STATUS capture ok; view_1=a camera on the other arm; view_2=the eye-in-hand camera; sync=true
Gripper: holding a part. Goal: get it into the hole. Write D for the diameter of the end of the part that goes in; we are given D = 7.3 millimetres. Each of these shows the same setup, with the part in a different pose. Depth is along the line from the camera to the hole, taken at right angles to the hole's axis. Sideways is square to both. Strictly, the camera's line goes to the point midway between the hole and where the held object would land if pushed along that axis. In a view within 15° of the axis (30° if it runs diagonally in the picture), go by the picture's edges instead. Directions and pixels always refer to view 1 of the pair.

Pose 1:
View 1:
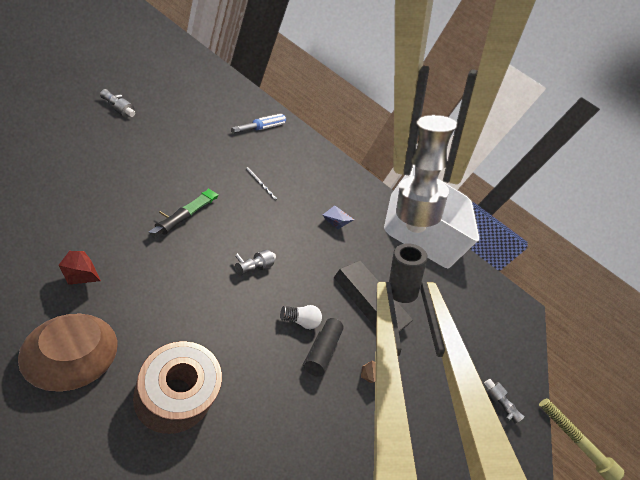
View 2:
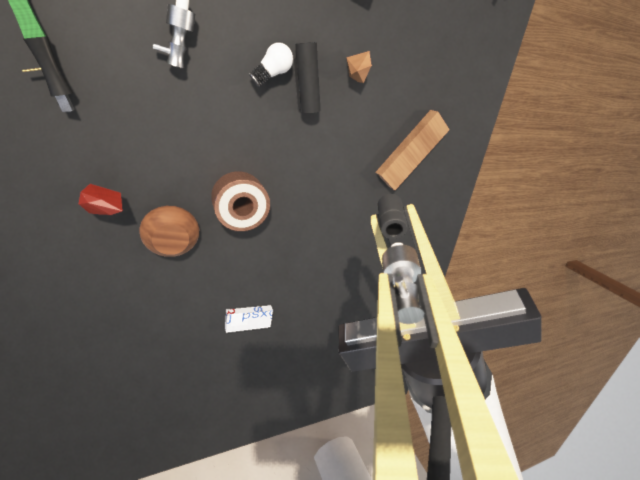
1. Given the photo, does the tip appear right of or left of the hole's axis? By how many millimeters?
0.0 mm

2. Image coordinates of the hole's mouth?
(410, 253)

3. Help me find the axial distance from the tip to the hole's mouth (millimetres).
14.0

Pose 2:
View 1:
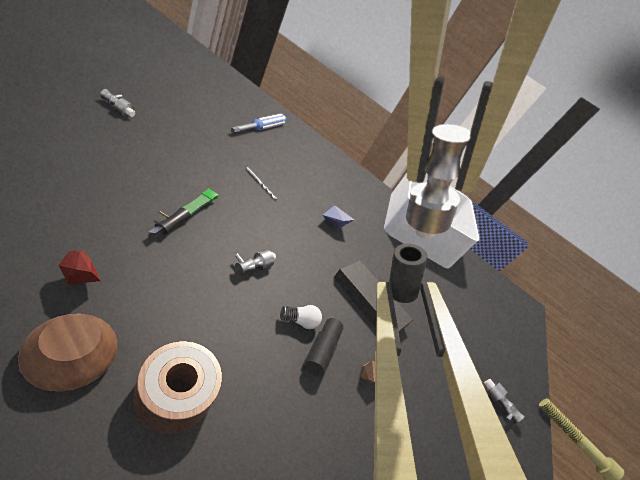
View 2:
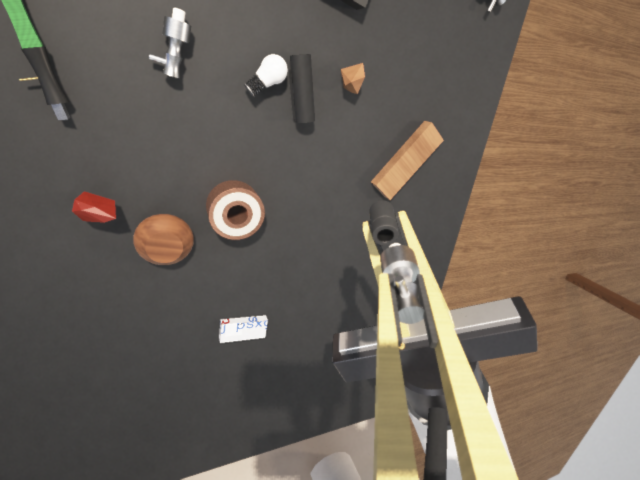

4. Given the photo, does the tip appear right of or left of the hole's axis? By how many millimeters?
3.6 mm right

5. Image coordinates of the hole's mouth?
(410, 253)

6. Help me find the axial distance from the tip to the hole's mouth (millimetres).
11.5

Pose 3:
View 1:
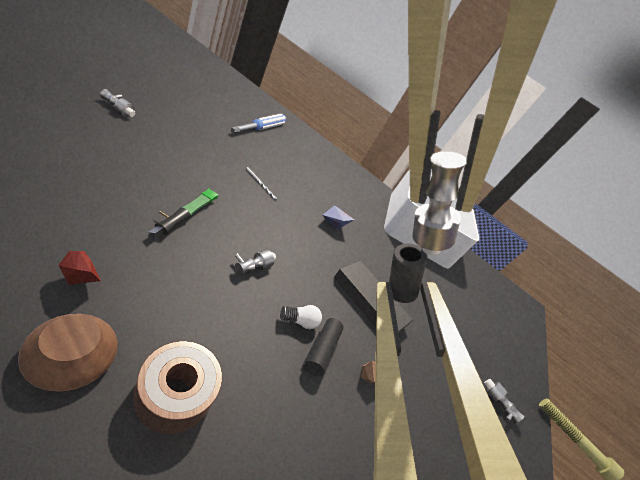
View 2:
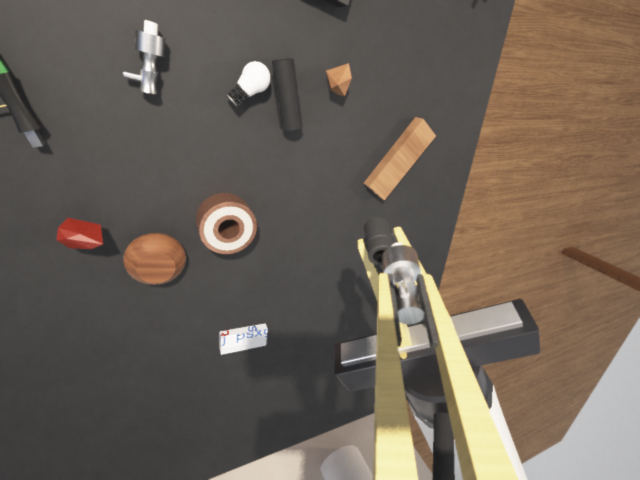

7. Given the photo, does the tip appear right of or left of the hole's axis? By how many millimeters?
7.5 mm right

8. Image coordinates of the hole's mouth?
(410, 253)

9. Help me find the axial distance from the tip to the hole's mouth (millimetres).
0.3

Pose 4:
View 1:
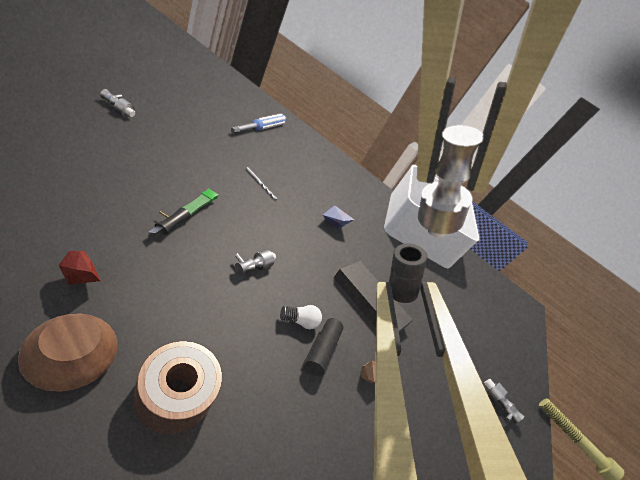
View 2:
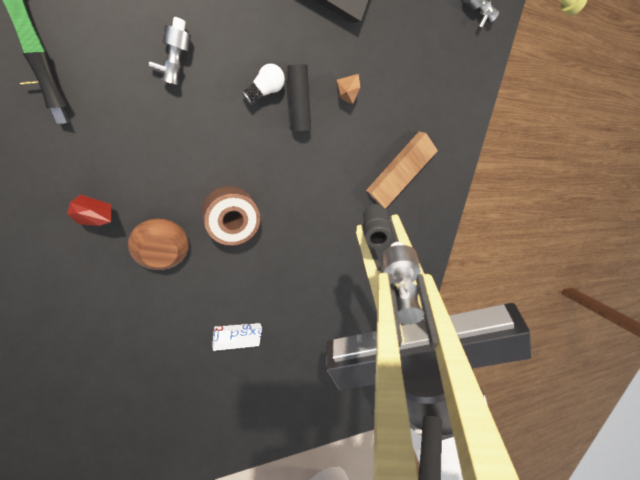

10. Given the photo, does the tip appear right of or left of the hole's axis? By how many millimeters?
7.9 mm right

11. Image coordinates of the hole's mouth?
(410, 253)

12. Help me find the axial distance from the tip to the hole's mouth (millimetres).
11.7

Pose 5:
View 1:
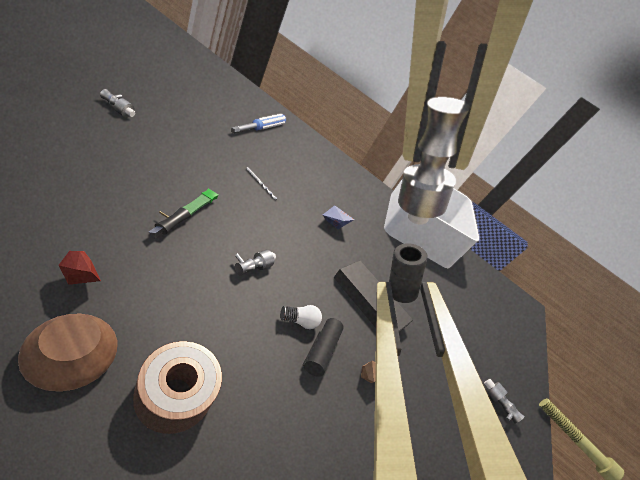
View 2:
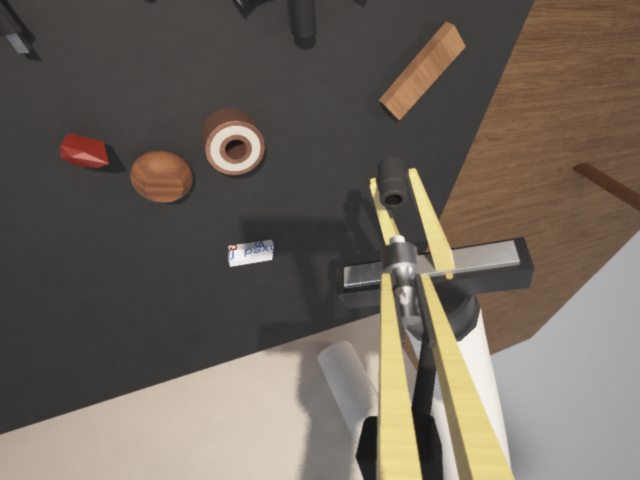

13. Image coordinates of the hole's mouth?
(410, 253)

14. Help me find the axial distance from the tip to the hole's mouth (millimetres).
20.8

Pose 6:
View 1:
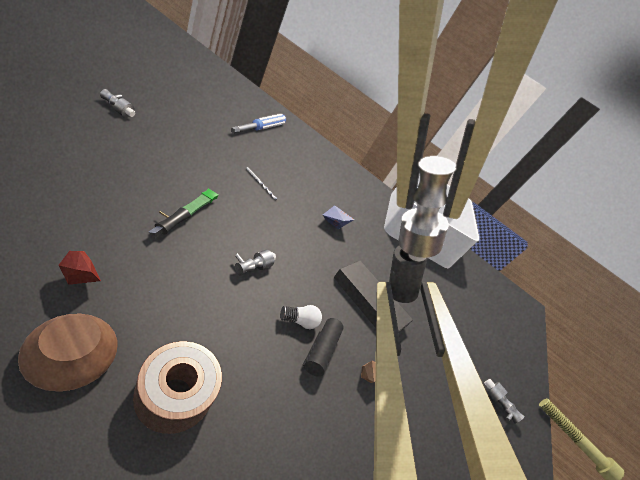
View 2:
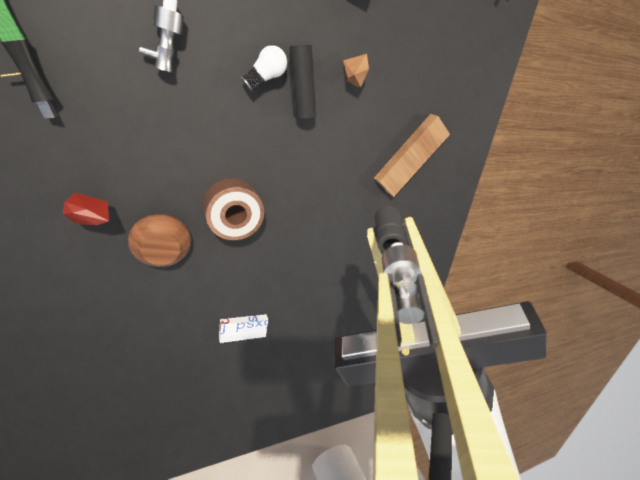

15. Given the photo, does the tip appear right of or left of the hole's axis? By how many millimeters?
2.7 mm right

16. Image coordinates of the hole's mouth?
(410, 253)

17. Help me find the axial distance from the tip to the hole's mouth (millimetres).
1.1
